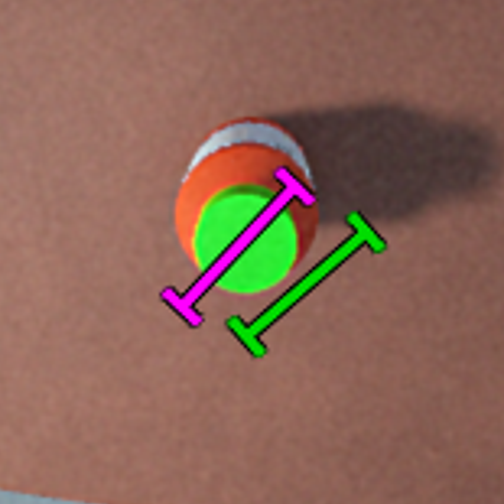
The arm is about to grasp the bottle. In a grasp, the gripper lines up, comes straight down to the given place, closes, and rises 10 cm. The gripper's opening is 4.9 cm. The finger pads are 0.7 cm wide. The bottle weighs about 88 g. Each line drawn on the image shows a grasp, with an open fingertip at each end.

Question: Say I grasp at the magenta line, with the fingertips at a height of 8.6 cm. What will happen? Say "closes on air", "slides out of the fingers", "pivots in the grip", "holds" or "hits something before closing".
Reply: holds
